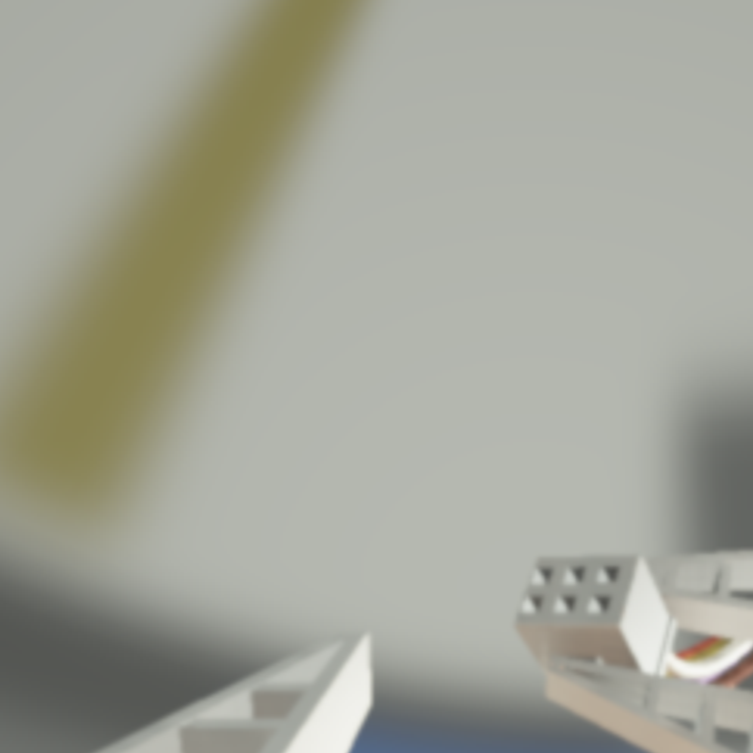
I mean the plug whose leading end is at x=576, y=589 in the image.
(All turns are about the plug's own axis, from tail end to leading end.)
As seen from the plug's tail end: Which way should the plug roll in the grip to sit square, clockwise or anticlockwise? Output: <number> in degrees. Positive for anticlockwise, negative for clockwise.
-4.9
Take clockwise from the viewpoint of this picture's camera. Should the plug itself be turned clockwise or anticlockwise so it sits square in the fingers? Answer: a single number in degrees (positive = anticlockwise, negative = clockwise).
+4.9
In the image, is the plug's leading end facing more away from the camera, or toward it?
Toward
